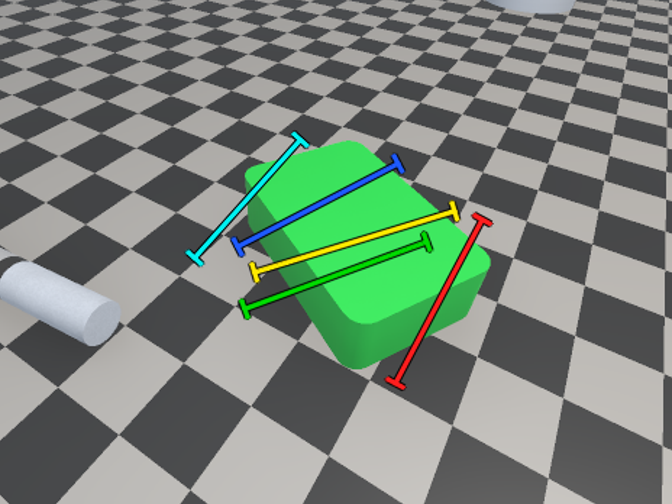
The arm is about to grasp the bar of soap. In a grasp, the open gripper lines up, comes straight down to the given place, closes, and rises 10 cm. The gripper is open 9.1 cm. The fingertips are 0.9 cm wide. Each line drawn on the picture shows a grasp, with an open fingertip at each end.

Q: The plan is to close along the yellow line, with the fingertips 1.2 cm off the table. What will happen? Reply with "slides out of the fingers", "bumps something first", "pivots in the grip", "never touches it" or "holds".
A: holds
